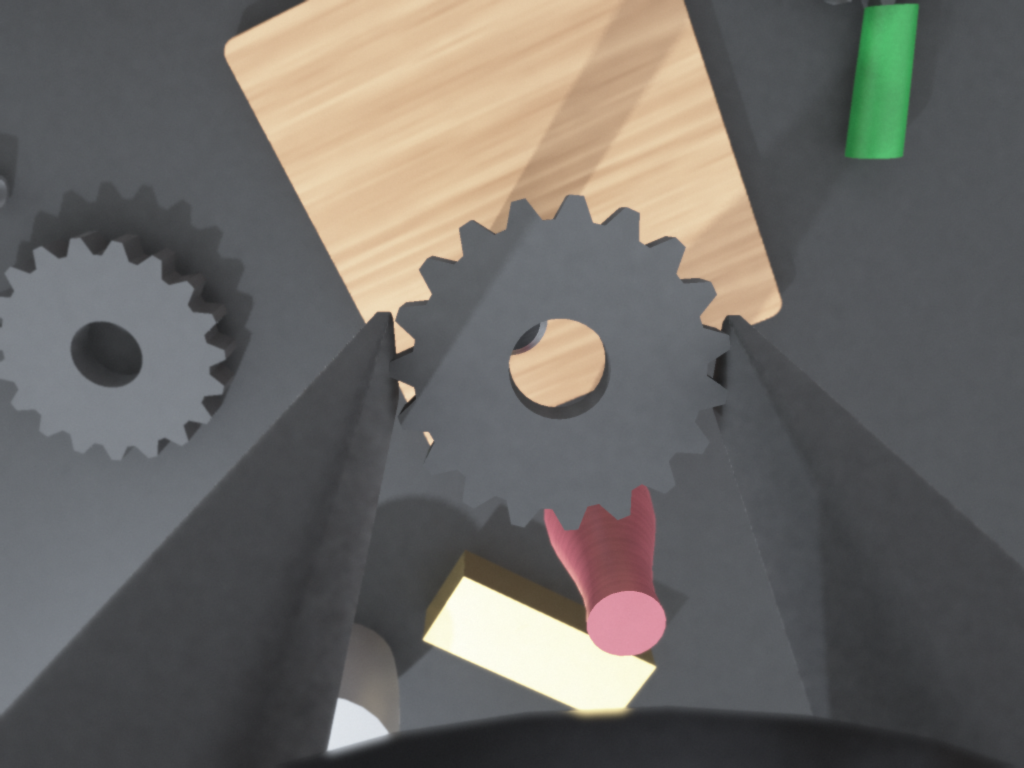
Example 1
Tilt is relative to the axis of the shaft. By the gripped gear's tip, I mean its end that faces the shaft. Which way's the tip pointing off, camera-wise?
Away from the camera.
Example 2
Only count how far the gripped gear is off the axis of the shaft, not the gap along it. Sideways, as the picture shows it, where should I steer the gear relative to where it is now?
Further left
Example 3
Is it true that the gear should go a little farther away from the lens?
No
